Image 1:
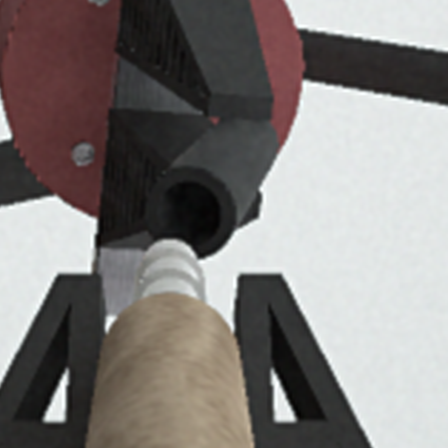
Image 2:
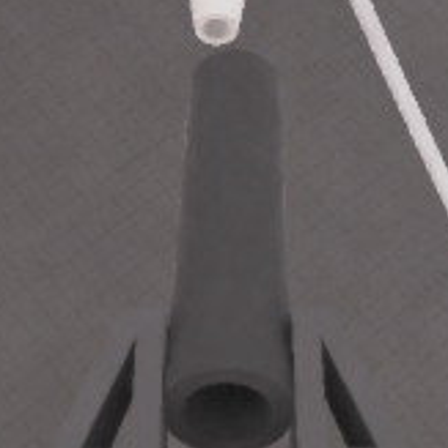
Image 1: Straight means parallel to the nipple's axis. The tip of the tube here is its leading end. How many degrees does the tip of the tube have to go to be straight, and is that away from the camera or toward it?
2°, away from the camera
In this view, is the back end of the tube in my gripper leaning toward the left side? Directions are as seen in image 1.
No
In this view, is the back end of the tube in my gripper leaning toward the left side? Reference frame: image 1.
No
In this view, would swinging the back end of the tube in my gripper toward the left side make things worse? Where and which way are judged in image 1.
No
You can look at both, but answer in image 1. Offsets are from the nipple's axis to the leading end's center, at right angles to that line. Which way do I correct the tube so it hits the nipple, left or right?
left
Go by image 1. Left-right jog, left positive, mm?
2.5 mm
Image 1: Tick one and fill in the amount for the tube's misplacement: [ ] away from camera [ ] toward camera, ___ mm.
Toward camera, 2.3 mm
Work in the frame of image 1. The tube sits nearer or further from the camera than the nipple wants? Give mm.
Nearer, 2.3 mm.
